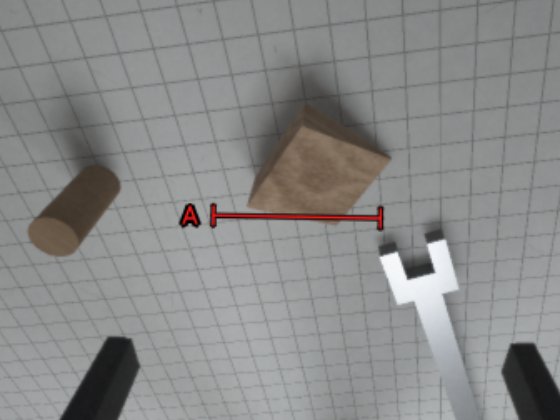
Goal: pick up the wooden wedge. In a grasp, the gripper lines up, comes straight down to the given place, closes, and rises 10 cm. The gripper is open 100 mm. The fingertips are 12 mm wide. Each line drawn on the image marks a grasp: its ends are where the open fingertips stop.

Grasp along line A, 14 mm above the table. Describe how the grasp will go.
It slips out of the fingers as they lift.
